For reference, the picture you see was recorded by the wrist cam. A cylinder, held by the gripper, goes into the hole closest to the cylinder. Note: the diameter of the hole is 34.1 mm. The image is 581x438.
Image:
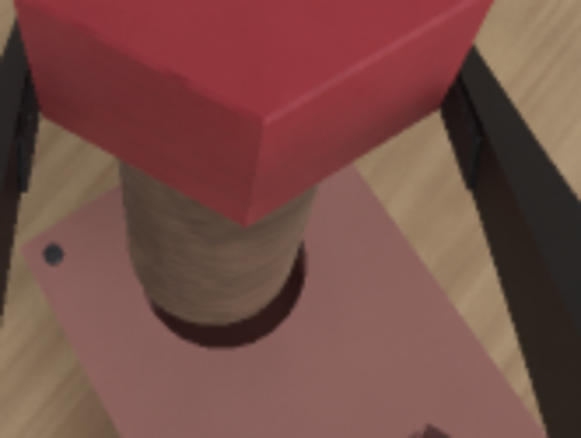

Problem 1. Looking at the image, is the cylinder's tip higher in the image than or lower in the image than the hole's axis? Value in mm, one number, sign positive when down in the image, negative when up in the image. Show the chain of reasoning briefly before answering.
Tip at (211, 238), hole at (221, 261)
Gap along the axis ≈ 23.9 mm
Pushed straight in, it lands at (222, 268)
Its miss has a component of 7.0 px down in the image
Scale that way ≈ 5.0 px/mm
Offset = 7.0 / 5.0 = 1.4 mm
So: +1.4
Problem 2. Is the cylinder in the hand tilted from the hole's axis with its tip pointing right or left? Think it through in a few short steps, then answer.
Tip at (211, 238)
50 mm back along its center line: (220, 151)
If it were straight, that would be at (182, 154)
The difference has a component of 38.2 px right
At about 6.56 px/mm, that's 38.2 / 6.56 = 5.8 mm
Its top leans asin(5.8 / 50) = 7° that way, so its tip points left
So: left
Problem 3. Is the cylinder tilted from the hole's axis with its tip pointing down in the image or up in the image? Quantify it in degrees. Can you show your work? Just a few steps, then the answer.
Tip at (211, 238)
50 mm back along its center line: (220, 151)
If it were straight, that would be at (182, 154)
The difference has a component of 1.4 px up in the image
At about 6.38 px/mm, that's 1.4 / 6.38 = 0.2 mm
Its top leans asin(0.2 / 50) = 0° that way
So: 0°
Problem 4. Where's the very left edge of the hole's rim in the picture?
(138, 263)
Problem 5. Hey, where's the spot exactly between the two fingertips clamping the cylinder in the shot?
(232, 2)
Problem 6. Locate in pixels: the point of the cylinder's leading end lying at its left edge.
(127, 238)
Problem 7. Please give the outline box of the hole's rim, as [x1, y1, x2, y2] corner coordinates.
[139, 179, 306, 348]
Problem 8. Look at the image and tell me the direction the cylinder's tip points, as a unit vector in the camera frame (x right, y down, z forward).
[0.00, 0.49, 0.87]
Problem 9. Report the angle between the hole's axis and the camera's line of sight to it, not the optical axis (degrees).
14°
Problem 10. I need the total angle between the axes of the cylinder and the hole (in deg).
7°
